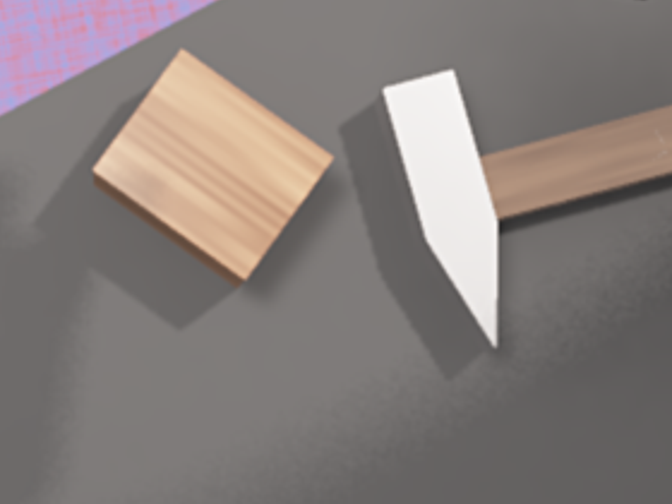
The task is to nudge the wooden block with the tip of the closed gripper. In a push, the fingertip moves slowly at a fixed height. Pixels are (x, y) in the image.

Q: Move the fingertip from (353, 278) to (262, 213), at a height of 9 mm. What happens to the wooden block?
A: It slides along with almost no turn.
